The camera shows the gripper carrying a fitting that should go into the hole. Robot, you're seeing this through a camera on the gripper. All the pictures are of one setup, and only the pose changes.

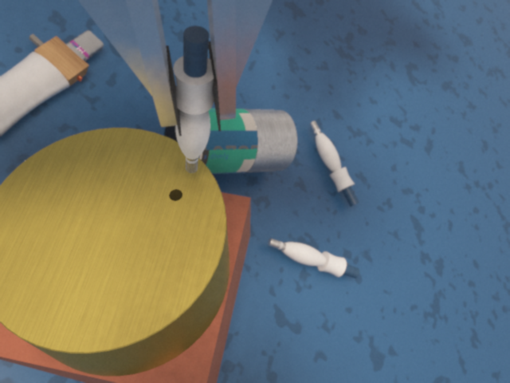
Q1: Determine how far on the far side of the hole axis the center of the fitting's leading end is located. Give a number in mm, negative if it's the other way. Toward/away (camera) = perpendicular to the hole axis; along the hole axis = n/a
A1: +6
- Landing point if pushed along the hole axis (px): (193, 177)

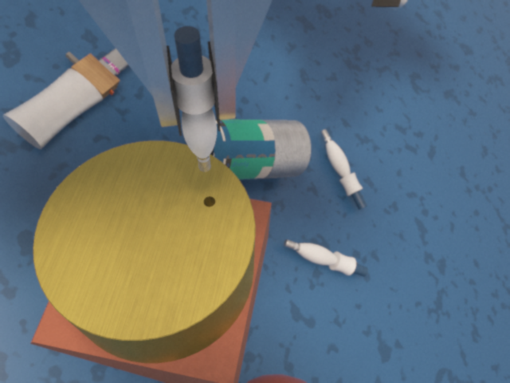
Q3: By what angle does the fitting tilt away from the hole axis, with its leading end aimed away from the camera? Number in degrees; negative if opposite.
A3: 0
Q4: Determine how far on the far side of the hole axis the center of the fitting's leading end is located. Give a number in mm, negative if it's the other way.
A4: 0
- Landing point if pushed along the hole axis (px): (209, 201)
